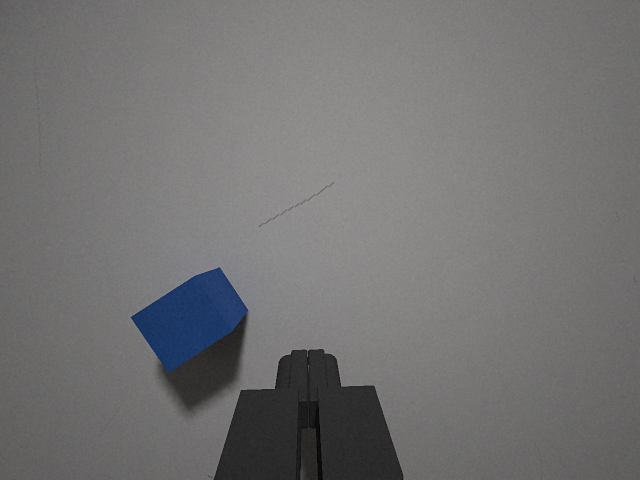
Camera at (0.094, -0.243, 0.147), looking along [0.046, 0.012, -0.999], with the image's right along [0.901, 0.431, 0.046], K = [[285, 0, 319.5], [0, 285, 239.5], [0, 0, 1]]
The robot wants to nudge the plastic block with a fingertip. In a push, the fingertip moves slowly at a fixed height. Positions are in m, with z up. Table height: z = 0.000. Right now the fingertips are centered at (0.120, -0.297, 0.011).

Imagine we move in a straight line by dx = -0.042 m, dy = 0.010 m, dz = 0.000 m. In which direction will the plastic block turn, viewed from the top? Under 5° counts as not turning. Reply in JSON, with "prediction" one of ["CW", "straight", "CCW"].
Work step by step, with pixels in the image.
The push goes from (308, 361) to (236, 305).
In the image, it goes mostly left.
The center of mass is at (197, 313). Projected to the push's height, it's at (201, 310).
The push's line passes above the center of mass.
Pushing left, above the center of mass, turns it counterclockwise.
Answer: {"prediction": "CCW"}
